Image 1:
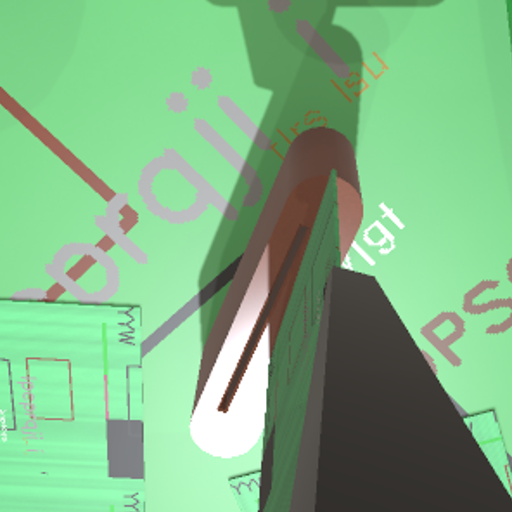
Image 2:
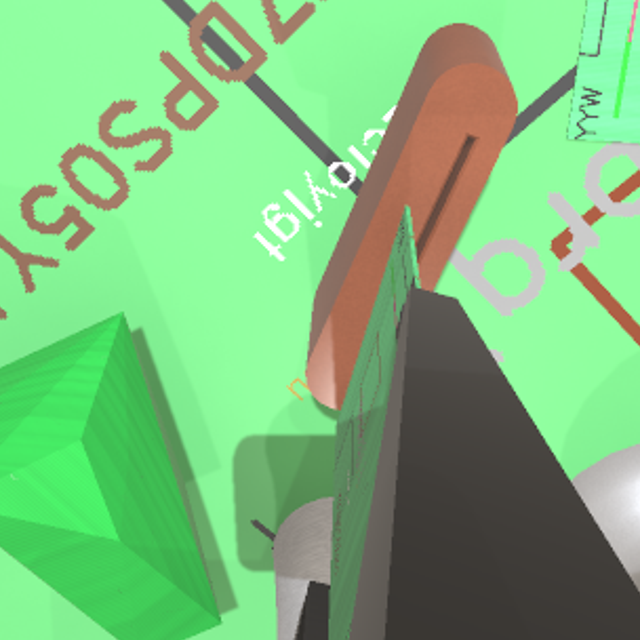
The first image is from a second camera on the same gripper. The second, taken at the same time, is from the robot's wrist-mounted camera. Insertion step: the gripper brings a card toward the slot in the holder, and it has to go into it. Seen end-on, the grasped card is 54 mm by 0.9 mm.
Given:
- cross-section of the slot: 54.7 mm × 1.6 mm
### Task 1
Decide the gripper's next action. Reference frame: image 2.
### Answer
Tilt the card's rear end 2 degrees to the far side, pivoting on its tip. Twist it 7 degrees clockwise, as seen from its rear end. Move the card 10.3 mm right and 14.3 mm to the near side. Then slide it straight in.
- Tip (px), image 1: (300, 272)
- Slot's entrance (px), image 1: (261, 324)
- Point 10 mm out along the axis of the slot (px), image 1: (259, 343)
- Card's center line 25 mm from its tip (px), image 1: (299, 326)
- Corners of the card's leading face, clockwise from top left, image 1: (330, 174), (334, 175), (273, 359), (269, 358)
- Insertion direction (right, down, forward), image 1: [0.00, -0.49, 0.87]
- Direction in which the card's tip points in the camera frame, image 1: [0.01, -0.53, 0.85]
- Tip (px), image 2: (370, 321)
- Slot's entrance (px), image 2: (416, 255)
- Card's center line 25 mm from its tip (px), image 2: (372, 373)
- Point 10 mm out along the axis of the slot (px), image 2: (418, 275)
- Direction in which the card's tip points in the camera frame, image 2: [-0.01, -0.45, 0.89]
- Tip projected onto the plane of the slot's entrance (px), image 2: (370, 318)
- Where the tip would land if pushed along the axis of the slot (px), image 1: (300, 269)
